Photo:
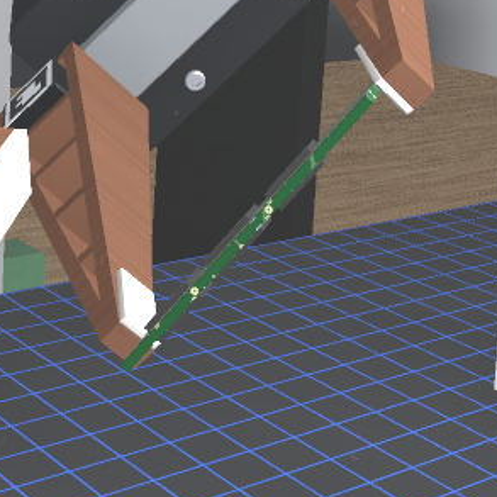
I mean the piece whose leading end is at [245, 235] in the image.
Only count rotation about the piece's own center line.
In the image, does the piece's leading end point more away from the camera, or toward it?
Toward
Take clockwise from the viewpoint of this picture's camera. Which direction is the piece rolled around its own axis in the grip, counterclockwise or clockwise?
Counterclockwise
